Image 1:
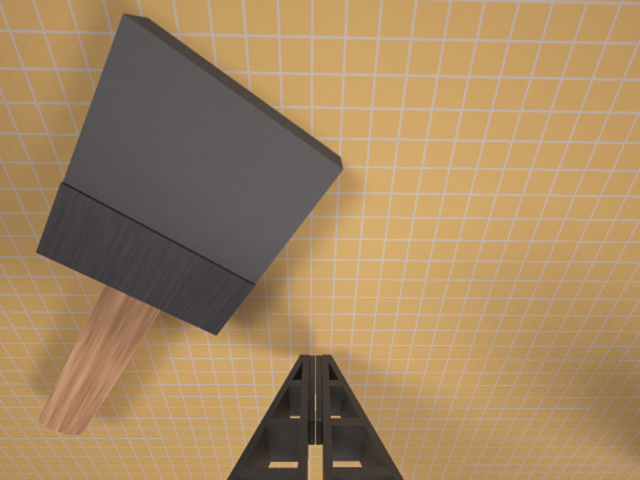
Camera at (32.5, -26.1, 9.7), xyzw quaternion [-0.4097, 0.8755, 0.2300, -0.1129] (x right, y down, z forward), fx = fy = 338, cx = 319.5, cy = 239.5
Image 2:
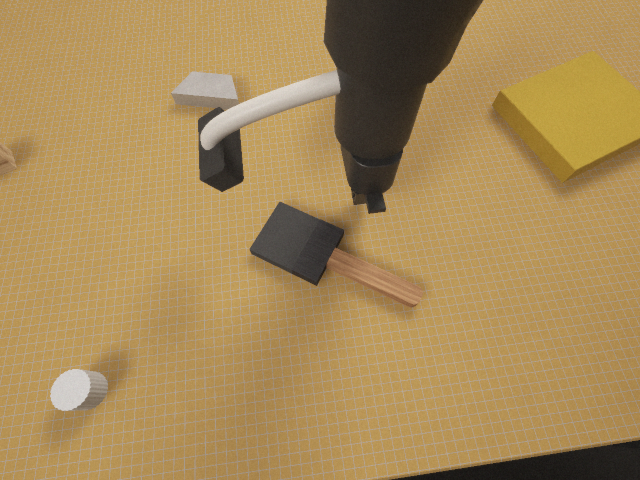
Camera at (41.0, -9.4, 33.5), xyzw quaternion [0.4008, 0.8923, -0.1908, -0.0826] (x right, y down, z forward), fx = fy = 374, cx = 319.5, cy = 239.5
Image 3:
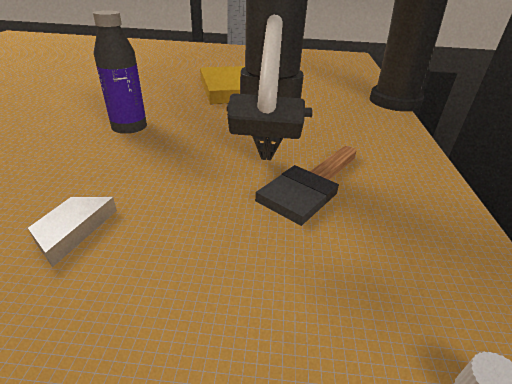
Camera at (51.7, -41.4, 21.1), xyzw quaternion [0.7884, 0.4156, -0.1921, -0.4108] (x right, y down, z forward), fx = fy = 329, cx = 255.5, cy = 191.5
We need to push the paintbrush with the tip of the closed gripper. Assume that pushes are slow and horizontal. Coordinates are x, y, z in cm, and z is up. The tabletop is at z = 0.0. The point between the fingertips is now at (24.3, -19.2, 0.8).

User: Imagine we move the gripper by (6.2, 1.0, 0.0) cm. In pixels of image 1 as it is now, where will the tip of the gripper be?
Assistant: (167, 281)

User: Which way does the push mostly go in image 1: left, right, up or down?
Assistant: left

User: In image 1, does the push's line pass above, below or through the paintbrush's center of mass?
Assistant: Through it

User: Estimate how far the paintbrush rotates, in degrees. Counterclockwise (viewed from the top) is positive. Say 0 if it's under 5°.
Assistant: 0

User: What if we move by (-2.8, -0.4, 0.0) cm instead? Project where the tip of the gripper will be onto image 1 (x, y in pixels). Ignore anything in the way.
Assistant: (365, 398)
